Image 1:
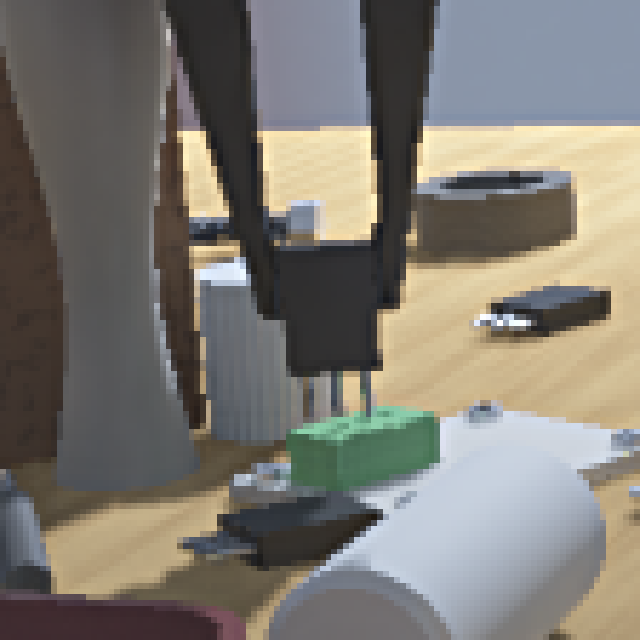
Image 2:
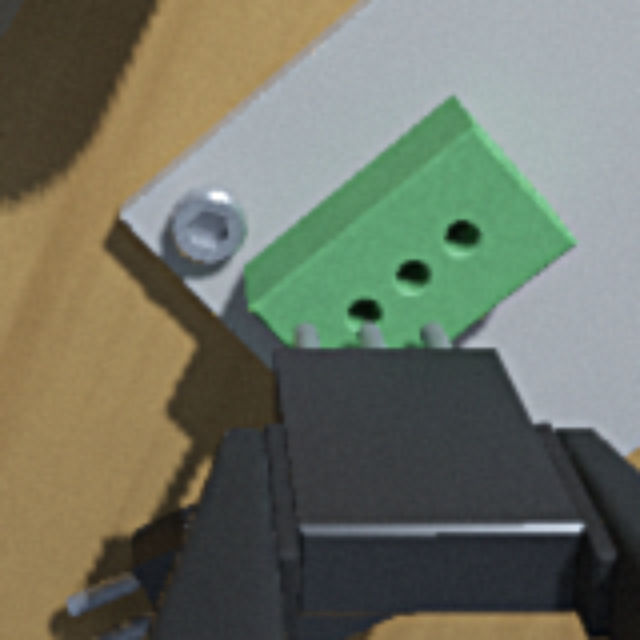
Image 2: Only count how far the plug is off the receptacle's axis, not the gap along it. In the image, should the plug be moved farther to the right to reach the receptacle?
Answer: Yes
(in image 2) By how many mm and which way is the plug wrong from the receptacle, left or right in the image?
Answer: 5 mm left
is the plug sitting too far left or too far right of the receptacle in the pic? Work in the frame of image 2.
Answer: too far left
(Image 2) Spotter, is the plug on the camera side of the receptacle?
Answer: No
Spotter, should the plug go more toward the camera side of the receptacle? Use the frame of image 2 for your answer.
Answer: Yes
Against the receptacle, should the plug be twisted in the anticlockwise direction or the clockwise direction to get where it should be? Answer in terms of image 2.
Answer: anticlockwise
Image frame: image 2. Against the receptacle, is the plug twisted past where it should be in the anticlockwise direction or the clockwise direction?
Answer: clockwise
